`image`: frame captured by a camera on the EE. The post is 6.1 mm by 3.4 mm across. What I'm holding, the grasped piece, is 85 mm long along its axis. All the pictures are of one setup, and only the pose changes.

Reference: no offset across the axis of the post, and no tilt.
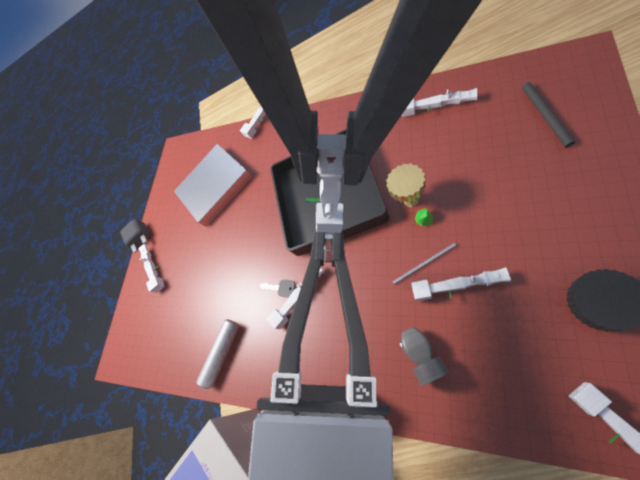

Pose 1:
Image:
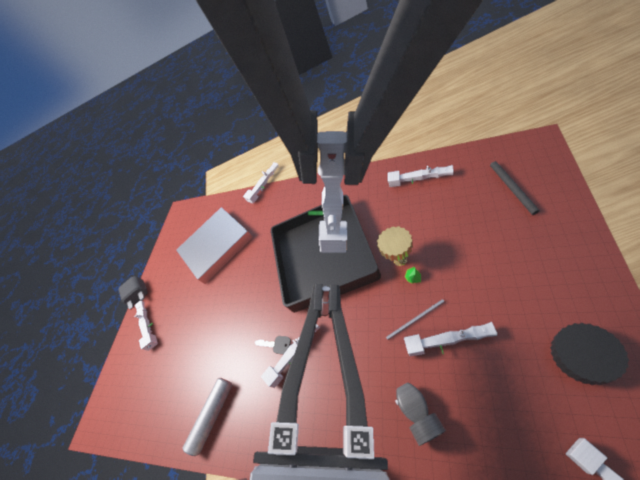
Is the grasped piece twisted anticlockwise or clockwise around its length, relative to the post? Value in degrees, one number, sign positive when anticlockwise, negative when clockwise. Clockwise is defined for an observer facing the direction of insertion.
0
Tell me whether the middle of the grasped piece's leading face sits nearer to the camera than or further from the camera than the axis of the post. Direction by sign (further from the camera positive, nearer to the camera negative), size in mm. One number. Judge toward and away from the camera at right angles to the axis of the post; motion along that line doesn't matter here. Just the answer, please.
+4.8

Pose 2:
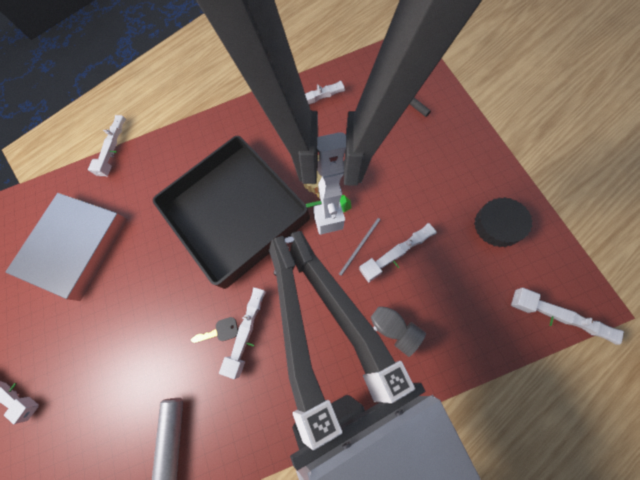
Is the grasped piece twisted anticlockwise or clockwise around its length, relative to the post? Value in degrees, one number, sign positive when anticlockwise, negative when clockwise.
-10
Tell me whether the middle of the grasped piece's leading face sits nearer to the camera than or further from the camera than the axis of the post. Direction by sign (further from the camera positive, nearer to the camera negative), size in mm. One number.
+19.7

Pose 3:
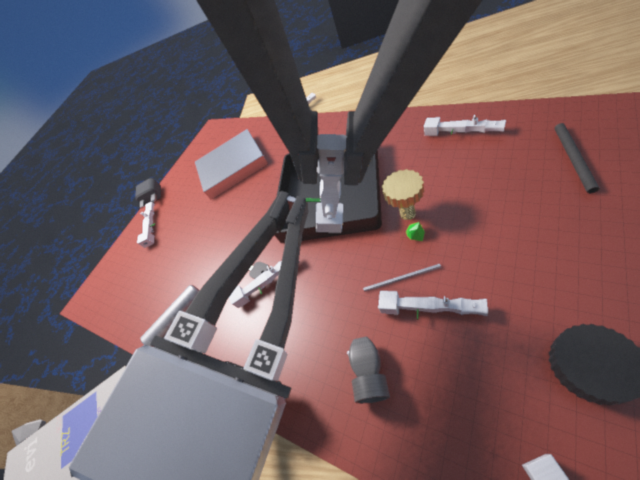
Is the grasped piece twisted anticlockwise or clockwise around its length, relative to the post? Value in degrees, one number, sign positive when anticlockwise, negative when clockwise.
+17
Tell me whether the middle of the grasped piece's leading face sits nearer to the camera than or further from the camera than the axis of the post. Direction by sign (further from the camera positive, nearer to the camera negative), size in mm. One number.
-22.6

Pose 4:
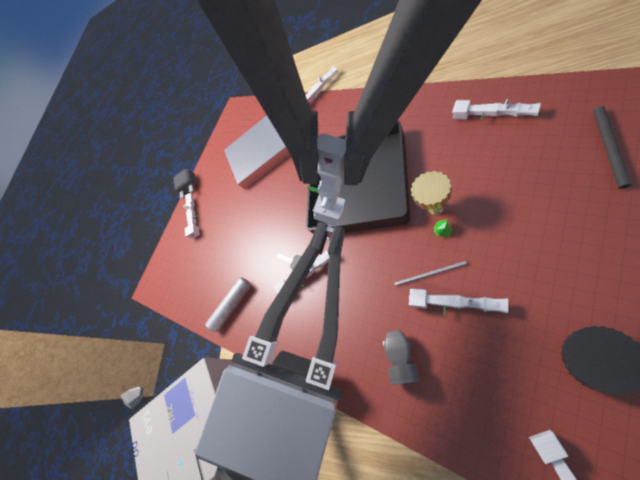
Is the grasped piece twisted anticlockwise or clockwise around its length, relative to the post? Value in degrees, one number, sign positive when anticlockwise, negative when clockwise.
-2
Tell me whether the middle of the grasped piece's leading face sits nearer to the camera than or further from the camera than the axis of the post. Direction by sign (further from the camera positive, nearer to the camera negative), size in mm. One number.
-1.2

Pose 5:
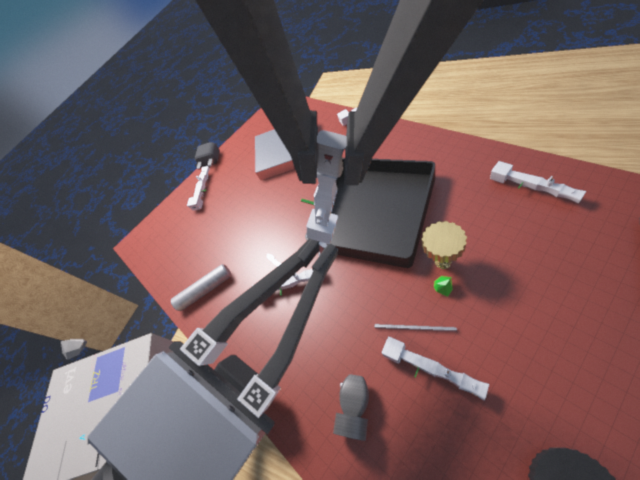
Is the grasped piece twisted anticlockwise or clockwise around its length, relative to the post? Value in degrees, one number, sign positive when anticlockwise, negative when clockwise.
+19
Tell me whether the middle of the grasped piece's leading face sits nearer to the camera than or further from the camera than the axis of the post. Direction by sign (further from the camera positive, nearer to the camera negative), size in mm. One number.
+1.3

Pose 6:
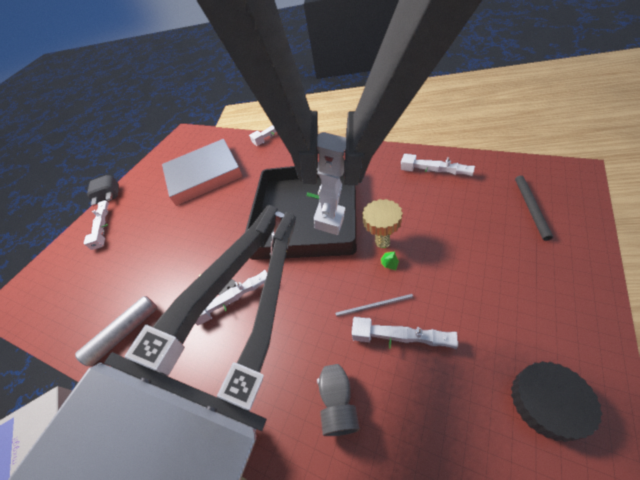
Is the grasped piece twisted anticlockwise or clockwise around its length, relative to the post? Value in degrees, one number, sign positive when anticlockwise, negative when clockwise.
+3
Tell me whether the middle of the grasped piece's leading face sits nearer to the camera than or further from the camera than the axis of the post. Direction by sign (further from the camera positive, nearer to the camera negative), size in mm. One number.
-1.5
